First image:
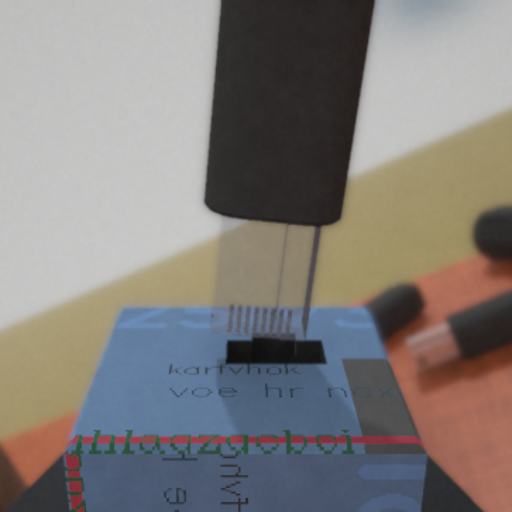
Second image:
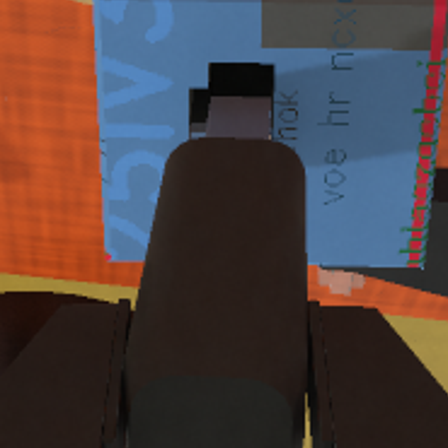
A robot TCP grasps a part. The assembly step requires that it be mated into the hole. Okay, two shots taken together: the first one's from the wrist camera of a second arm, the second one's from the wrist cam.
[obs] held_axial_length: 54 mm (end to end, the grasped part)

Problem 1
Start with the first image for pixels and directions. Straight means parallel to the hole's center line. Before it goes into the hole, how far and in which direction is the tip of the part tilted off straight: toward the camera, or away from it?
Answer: 2° toward the camera
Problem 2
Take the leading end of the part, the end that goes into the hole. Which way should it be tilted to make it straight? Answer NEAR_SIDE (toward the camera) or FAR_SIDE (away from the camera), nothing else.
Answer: FAR_SIDE
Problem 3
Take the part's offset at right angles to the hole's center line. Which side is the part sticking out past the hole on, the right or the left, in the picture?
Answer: left
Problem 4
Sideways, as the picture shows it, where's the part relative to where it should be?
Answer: Too far left
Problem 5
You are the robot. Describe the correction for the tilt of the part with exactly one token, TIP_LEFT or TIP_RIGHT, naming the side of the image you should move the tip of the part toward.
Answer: TIP_RIGHT
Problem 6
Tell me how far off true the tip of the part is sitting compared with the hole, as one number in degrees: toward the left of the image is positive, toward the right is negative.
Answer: 6°
